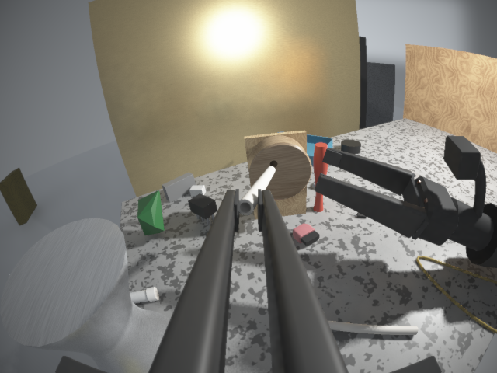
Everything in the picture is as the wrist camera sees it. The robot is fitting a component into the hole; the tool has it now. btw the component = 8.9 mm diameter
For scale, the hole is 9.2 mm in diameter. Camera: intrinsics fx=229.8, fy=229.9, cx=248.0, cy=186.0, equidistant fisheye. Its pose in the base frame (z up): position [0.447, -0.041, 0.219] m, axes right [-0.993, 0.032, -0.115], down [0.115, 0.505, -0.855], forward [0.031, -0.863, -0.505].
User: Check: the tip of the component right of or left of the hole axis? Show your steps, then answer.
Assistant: Tip at (271, 170), hole at (273, 163)
Gap along the axis ≈ 23.3 mm
Pushed straight in, it lands at (268, 161)
Its miss has a component of 4.1 px left
Scale that way ≈ 0.85 px/mm
Offset = 4.1 / 0.85 = 4.8 mm
So: Left
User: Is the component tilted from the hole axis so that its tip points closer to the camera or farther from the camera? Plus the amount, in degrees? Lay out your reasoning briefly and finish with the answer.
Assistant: Tip at (271, 170)
50 mm back along its center line: (265, 178)
If it were straight, that would be at (277, 195)
The difference has a component of 17.4 px closer to the camera
At about 0.97 px/mm, that's 17.4 / 0.97 = 17.9 mm
Its tail end leans asin(17.9 / 50) = 21° that way, so its tip points farther from the camera
So: Farther, 21 degrees
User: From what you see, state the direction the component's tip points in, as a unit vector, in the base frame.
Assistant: [-0.18, -0.93, -0.33]
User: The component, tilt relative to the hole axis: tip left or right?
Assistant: Right
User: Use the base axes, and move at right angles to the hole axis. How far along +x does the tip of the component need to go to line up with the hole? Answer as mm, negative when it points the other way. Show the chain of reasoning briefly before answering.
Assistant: Move right ≈ 4.8 mm, along [-0.98, 0.00, 0.18]
Move farther from the camera ≈ 4.9 mm, along [-0.18, 0.00, -0.98]
x: 4.8 × -0.98 + 4.9 × -0.18 = -5.6 mm
So: -5.6
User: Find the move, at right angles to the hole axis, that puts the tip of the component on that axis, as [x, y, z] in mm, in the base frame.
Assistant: [-5.6, 0.0, -4.0]
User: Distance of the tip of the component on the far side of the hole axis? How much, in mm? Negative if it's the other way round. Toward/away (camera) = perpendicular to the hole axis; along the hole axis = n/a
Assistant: -4.9
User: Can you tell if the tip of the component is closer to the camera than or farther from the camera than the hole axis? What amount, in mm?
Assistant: Closer, 4.9 mm
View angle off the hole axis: 26 degrees
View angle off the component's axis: 10 degrees
